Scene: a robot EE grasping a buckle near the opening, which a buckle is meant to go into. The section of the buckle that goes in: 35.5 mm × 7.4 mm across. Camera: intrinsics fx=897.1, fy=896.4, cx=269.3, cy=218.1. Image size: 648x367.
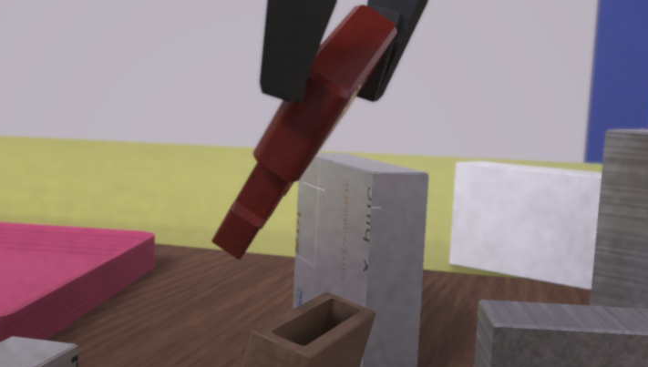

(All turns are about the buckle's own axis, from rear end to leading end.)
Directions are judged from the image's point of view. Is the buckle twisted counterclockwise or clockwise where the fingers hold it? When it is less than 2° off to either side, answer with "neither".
Counterclockwise
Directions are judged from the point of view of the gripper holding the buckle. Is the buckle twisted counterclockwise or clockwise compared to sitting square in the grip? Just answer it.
Counterclockwise
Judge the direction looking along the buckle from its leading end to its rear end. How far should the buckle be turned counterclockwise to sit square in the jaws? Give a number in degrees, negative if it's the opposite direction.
16
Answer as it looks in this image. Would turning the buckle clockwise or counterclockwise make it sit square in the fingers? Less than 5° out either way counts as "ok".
Clockwise
